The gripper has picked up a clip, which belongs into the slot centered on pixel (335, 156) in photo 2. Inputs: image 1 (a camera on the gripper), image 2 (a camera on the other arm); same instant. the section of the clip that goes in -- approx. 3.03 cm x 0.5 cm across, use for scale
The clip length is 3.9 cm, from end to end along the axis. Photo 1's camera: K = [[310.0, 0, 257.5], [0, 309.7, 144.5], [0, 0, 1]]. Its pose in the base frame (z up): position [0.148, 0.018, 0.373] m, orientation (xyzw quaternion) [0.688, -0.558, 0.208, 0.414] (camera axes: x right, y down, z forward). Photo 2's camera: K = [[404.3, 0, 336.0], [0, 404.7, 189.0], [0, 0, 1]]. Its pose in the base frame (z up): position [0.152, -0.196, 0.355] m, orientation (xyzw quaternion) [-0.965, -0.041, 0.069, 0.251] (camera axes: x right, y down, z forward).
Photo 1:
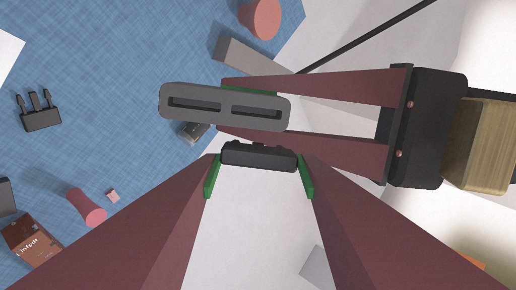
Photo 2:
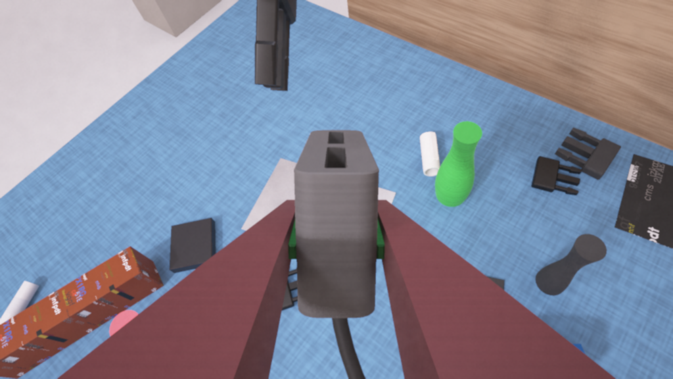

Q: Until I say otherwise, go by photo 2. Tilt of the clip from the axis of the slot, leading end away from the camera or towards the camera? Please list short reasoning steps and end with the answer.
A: Leading end at (273, 87)
20 mm back along its center line: (275, 10)
If it were straight, that would be at (269, 8)
The difference has a component of 1.1 px away from the camera
At about 0.66 px/mm, that's 1.1 / 0.66 = 1.7 mm
Its tail end leans asin(1.7 / 20) = 5° that way, so its leading end points towards the camera
So: towards
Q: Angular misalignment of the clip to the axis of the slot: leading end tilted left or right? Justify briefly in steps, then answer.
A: Leading end at (273, 87)
20 mm back along its center line: (275, 10)
If it were straight, that would be at (269, 8)
The difference has a component of 5.1 px right
At about 3.84 px/mm, that's 5.1 / 3.84 = 1.3 mm
Its tail end leans asin(1.3 / 20) = 4° that way, so its leading end points left
So: left
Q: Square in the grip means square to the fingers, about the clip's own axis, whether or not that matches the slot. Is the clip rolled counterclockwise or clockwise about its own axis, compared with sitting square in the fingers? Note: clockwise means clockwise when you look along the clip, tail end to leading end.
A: clockwise
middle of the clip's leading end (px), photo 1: (257, 146)
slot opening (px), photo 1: (256, 112)
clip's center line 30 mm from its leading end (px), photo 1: (258, 156)
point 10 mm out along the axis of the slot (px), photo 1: (258, 114)
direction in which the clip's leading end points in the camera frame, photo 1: [-0.02, -0.14, 0.99]
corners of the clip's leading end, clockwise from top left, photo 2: (254, 83), (275, 85), (287, 91), (271, 90)
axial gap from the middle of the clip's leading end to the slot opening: 19.1 mm
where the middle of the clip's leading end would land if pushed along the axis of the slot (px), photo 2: (276, 156)
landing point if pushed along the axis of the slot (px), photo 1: (254, 139)
